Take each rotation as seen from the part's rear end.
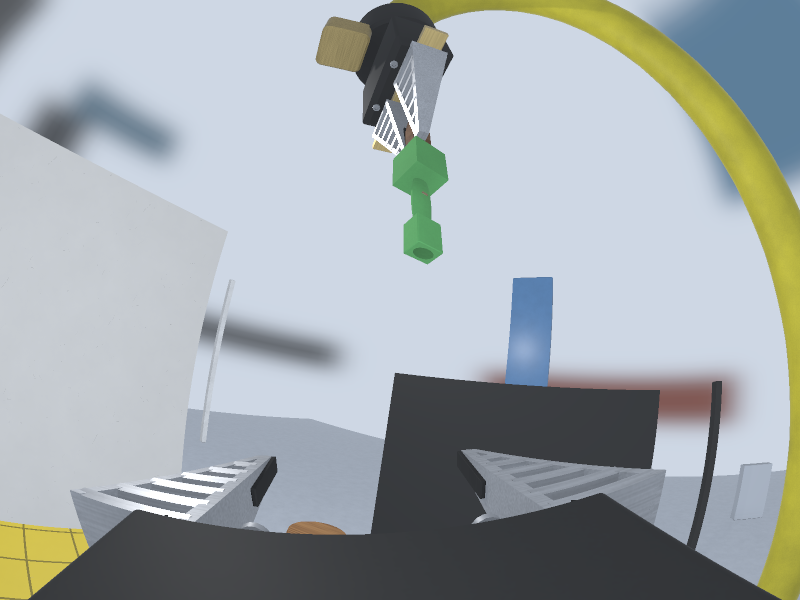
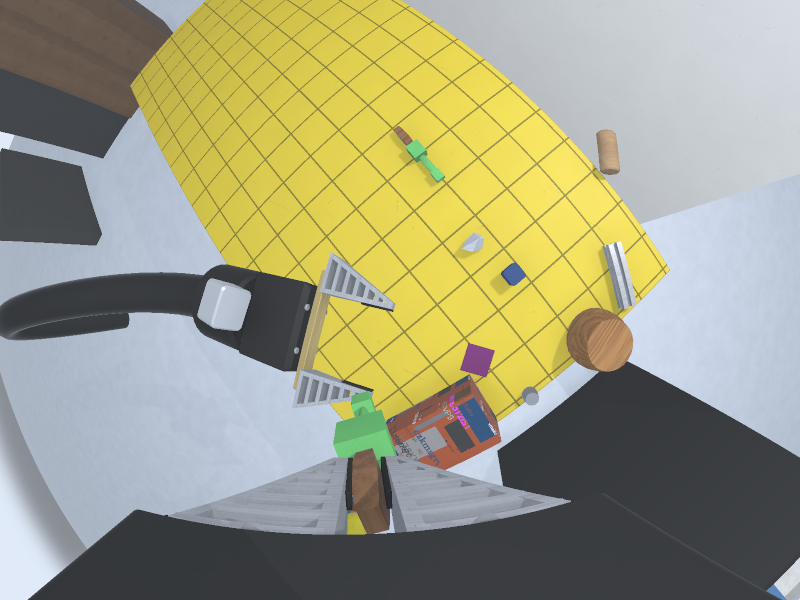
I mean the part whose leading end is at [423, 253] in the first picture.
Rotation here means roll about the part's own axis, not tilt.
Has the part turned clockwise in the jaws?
No
